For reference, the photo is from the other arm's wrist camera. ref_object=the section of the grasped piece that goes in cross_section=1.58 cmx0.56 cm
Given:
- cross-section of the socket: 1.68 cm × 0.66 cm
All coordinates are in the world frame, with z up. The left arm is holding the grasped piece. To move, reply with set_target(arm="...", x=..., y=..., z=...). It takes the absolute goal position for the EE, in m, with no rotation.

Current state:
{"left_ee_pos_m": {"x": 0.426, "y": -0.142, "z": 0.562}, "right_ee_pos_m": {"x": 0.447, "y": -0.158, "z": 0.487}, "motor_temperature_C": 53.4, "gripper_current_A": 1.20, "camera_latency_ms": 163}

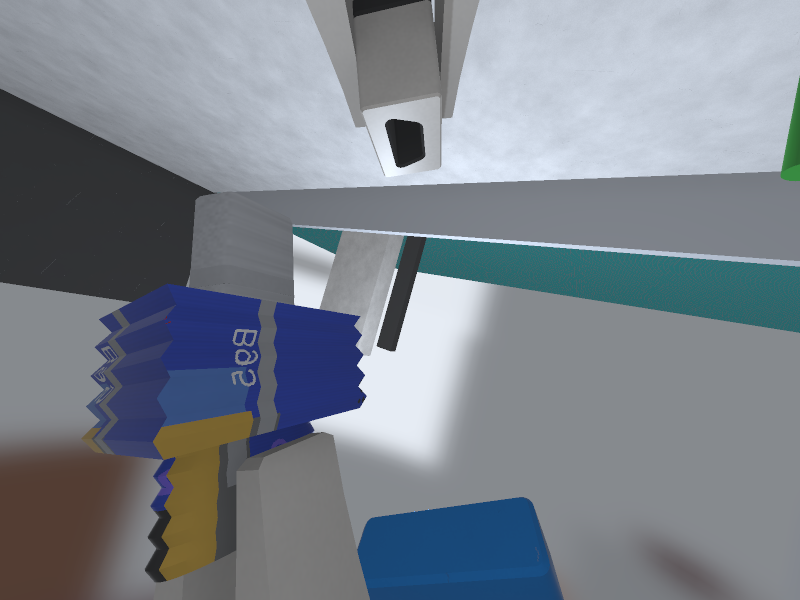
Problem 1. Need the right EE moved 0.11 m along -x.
set_target(arm="right", x=0.337, y=-0.158, z=0.487)
